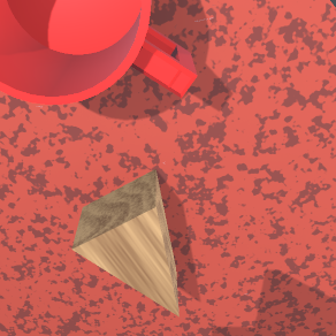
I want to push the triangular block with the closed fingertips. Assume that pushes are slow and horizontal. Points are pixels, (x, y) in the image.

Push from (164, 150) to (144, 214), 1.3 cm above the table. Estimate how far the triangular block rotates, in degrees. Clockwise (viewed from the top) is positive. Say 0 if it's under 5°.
0

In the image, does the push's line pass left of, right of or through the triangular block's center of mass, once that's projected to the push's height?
Through it

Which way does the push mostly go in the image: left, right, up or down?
down
